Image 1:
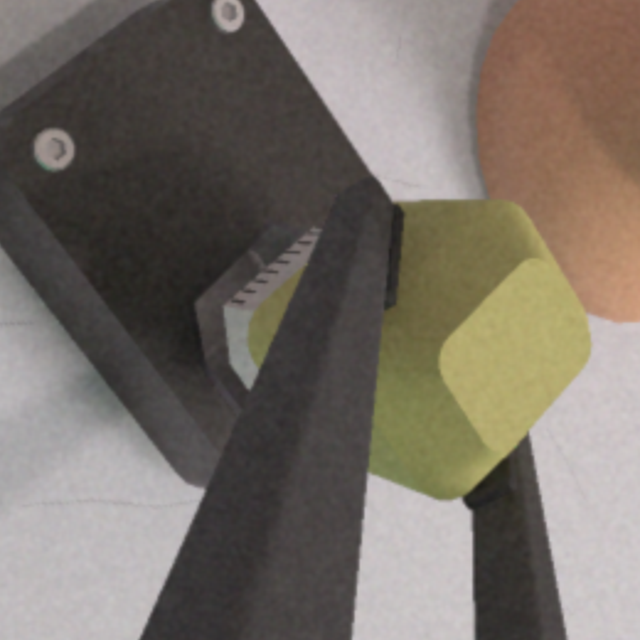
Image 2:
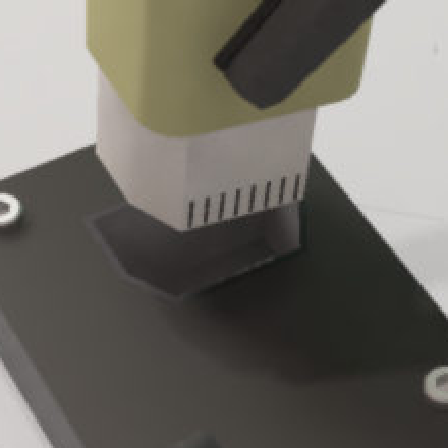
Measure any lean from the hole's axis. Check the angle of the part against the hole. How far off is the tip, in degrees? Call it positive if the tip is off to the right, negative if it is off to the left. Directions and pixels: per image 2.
-8°

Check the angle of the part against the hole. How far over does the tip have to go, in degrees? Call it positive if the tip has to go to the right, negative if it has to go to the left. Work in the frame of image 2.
+8°

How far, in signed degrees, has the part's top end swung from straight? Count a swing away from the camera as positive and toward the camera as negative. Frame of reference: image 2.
+4°

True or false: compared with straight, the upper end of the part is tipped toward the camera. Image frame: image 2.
False

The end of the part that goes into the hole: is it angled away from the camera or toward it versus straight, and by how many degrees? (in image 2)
Toward the camera, 4°

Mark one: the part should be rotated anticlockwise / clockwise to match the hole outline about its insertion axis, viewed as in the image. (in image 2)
anticlockwise

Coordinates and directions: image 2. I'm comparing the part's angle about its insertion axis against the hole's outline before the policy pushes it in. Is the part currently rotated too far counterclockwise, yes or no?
No.

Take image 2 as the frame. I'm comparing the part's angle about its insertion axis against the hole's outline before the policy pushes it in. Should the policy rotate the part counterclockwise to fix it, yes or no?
Yes.

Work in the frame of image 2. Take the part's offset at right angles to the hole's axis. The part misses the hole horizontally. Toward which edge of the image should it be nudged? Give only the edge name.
left

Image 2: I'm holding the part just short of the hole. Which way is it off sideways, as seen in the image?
Right.
